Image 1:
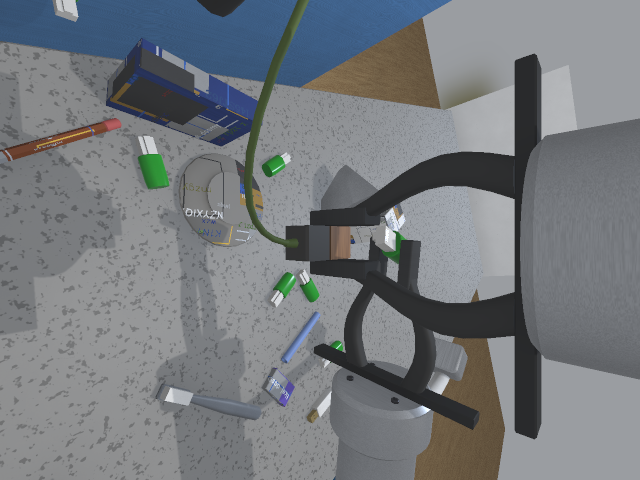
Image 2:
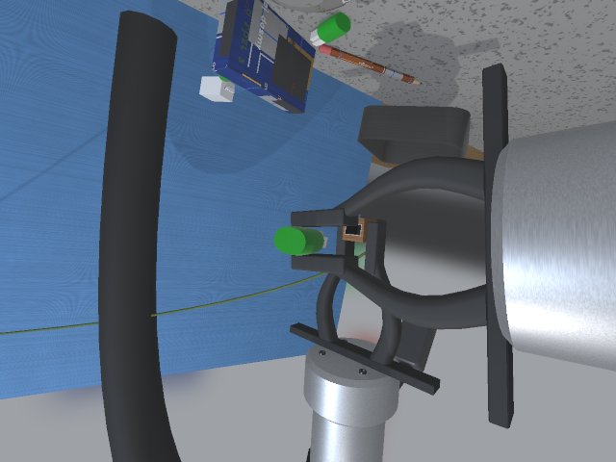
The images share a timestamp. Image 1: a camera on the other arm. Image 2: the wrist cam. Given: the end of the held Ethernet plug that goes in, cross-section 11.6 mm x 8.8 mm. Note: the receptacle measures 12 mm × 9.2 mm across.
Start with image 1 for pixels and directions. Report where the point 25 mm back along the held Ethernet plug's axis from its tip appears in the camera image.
(397, 248)

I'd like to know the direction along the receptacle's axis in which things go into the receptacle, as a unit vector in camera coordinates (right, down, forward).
[-0.65, 0.00, -0.76]

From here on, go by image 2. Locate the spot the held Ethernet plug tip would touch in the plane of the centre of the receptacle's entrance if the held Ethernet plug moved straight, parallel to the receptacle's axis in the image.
(347, 239)

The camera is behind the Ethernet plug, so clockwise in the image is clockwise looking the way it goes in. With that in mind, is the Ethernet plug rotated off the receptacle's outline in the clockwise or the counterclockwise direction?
It's rotated off in the clockwise direction.

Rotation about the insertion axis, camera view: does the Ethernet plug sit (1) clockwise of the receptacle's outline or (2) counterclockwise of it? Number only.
1

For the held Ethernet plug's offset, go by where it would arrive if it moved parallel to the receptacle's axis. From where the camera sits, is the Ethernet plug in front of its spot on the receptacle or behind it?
behind

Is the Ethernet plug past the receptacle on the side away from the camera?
Yes

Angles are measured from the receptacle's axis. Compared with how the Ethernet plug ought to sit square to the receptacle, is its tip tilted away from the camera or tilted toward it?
Away from the camera

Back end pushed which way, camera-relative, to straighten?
Away from the camera.

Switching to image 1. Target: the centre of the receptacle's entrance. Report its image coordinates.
(338, 242)

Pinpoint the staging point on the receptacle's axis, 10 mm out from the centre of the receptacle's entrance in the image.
(349, 242)

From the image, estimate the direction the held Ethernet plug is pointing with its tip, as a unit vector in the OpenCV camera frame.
[-0.58, -0.35, -0.74]

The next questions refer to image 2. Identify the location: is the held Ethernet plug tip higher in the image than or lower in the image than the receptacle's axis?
Lower

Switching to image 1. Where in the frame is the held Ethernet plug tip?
(380, 234)

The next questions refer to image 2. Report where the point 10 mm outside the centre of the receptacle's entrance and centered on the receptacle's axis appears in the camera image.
(344, 229)

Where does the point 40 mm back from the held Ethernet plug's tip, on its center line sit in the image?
(290, 240)

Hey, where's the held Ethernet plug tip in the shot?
(318, 240)

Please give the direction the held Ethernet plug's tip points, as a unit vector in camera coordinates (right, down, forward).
[0.34, 0.03, 0.94]

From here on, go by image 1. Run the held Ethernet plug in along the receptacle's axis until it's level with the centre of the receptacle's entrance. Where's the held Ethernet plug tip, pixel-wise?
(349, 234)

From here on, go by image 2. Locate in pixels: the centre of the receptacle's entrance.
(353, 229)
